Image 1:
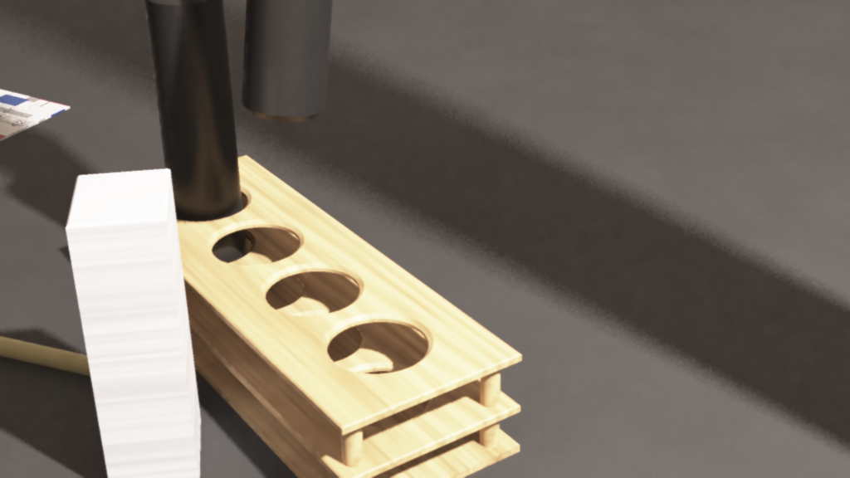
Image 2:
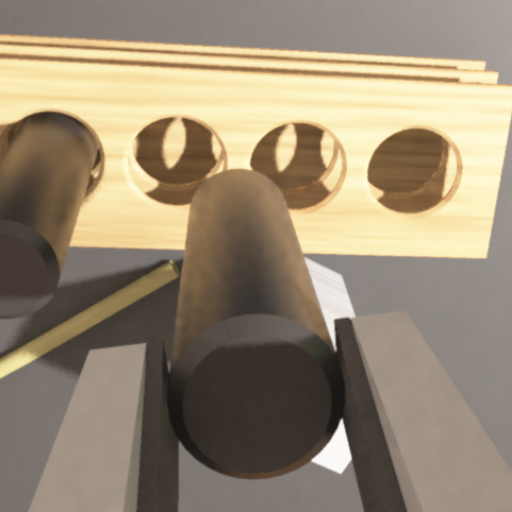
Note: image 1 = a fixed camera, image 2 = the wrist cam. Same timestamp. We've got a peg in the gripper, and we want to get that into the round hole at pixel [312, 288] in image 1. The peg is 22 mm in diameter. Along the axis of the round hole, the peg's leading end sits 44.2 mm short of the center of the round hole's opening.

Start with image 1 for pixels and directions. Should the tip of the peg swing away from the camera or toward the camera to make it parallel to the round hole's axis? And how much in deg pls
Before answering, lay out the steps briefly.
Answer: Tip at (283, 111)
20 mm back along its center line: (287, 37)
If it were straight, that would be at (277, 39)
The difference has a component of 2.6 px away from the camera
At about 1.29 px/mm, that's 2.6 / 1.29 = 2.0 mm
Its rear end leans asin(2.0 / 20) = 6° that way, so its tip points toward the camera
Answer: away, 6°

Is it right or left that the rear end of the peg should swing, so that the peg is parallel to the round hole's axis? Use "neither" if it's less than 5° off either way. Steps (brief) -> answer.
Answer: Tip at (283, 111)
20 mm back along its center line: (287, 37)
If it were straight, that would be at (277, 39)
The difference has a component of 9.8 px right
At about 3.89 px/mm, that's 9.8 / 3.89 = 2.5 mm
Its rear end leans asin(2.5 / 20) = 7° that way, so its tip points left
Answer: left

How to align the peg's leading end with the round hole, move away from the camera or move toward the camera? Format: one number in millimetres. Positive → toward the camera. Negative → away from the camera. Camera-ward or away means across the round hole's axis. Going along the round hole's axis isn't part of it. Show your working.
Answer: Image 1: tip at (283, 111), round hole at (312, 288)
Image 2: tip at (238, 214), round hole at (296, 168)
Let g be the gap along the axis, d the offset away from image 1's camera, and s the offset to the right in image 1
s ≈ -4.5 mm
In image 1 it looks 47.2 mm out along the axis: 0.86 g + 0.51 d = 47.2
In image 2 it looks 6.1 mm out along the axis: 0.36 g - 0.7 d - 0.62 s = 6.1
Solving: g = 44.2 mm, d = 18.0 mm
Answer: 18.0
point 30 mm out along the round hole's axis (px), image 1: (305, 188)
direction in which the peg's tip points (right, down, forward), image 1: [-0.10, 0.92, 0.37]
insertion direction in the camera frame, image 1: [0.02, 0.88, 0.47]
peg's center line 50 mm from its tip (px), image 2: (245, 285)
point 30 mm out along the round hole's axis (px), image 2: (309, 211)
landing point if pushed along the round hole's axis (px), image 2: (230, 150)
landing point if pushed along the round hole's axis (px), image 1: (293, 257)
